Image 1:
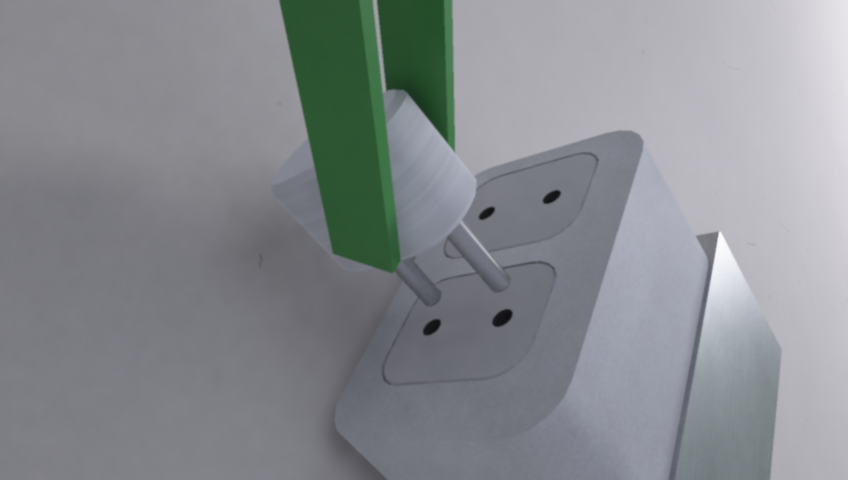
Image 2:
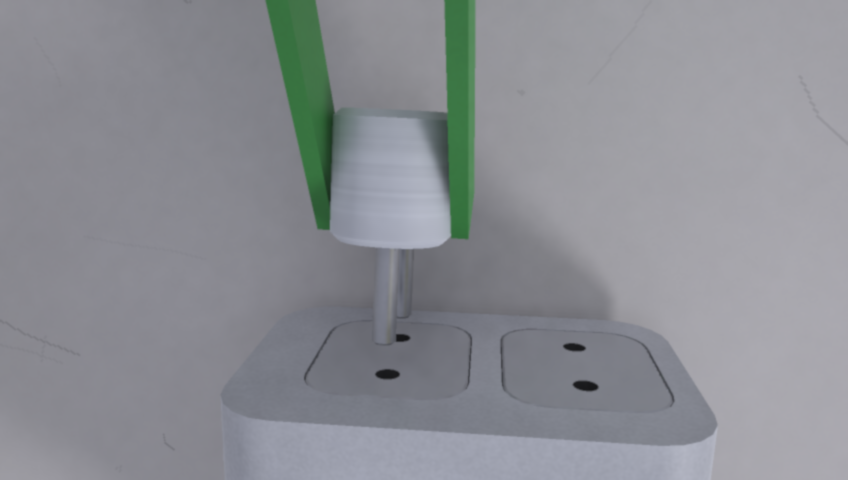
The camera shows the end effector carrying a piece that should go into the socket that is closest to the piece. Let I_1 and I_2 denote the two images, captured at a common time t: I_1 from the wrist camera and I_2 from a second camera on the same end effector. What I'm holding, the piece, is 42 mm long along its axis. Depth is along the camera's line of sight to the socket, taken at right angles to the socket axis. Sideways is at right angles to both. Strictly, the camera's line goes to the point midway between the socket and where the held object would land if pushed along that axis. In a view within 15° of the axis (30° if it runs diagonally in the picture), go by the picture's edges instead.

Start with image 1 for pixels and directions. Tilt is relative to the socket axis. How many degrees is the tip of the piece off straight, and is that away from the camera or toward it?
4°, toward the camera

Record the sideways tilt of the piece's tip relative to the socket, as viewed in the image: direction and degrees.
Right, 3°

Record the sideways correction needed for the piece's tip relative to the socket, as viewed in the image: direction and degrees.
Left, 3°

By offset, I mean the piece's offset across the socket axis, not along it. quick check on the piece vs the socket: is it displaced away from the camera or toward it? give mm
toward the camera, 4 mm

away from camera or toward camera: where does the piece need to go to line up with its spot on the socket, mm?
away from camera, 4 mm

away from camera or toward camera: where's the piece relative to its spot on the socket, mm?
toward camera, 4 mm

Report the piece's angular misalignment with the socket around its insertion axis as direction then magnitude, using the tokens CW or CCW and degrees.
CW 3

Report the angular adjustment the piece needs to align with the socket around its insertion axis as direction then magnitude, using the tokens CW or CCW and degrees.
CCW 3

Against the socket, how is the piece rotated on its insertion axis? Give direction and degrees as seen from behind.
Clockwise 3°

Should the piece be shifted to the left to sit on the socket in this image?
Yes

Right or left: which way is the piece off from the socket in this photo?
It's off to the right.

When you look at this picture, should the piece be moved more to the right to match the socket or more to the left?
left
